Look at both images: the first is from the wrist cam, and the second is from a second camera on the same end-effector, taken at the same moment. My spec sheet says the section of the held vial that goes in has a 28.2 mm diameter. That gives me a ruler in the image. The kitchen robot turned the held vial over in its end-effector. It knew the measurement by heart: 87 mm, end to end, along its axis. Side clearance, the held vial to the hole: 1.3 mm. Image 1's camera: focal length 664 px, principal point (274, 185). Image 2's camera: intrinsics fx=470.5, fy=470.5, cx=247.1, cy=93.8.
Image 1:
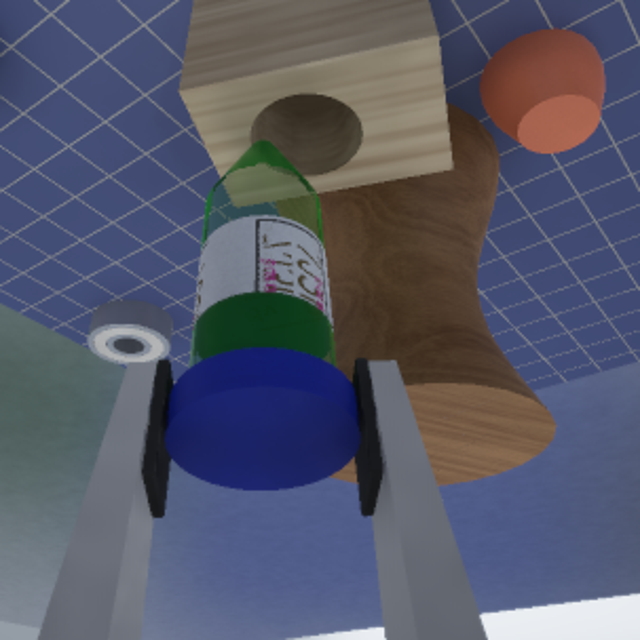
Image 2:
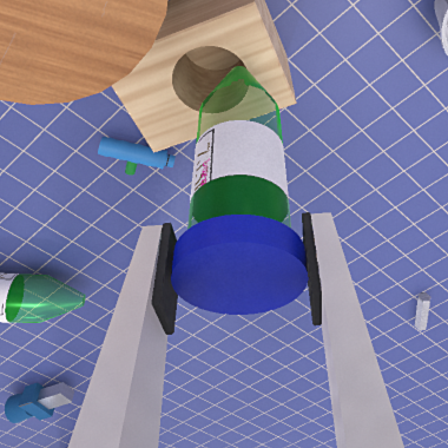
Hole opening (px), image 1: (306, 137)
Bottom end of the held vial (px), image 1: (262, 150)
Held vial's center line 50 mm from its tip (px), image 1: (262, 285)
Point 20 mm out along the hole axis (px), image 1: (308, 191)
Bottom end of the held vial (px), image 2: (239, 73)
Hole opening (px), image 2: (210, 81)
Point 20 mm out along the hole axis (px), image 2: (208, 108)
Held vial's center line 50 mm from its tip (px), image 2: (239, 169)
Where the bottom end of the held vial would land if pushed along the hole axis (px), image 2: (239, 71)
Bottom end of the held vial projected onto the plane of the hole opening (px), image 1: (262, 145)
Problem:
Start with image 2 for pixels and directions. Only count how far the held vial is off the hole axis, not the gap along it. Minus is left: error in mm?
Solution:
11.2 mm
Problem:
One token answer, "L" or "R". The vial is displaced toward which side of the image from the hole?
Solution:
R
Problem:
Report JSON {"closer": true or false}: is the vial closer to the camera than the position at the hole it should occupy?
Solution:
{"closer": true}
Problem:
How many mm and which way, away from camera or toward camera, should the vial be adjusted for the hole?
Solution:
5.2 mm away from the camera.
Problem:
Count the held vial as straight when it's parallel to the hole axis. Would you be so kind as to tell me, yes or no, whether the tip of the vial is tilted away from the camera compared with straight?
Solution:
No
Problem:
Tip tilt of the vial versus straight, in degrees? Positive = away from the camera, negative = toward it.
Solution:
-8°
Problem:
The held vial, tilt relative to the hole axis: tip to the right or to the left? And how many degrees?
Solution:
0°
